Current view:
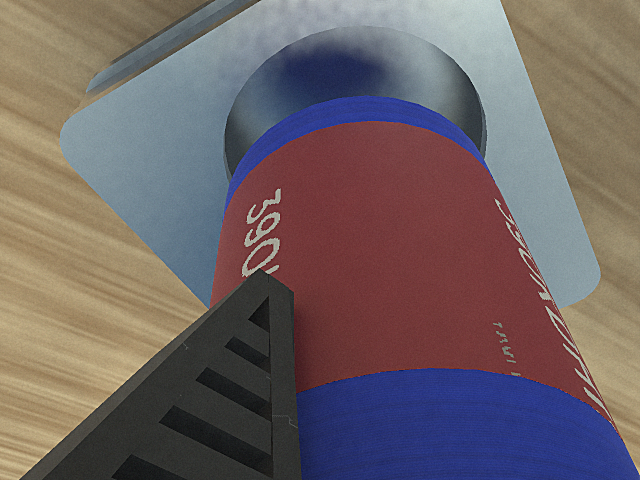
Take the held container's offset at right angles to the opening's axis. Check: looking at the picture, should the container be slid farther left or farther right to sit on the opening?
Farther right
